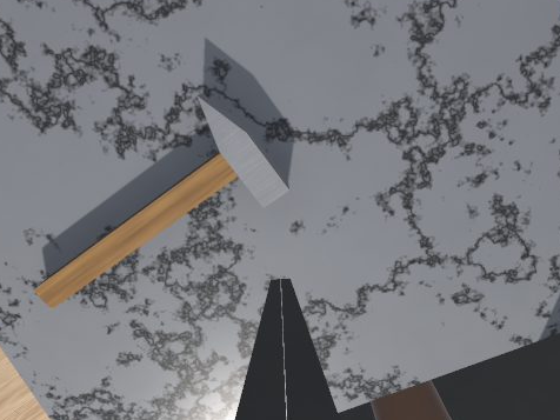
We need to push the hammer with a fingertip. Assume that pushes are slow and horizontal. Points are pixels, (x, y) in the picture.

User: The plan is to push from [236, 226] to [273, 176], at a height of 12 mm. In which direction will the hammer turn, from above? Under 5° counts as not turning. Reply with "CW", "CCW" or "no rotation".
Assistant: CCW
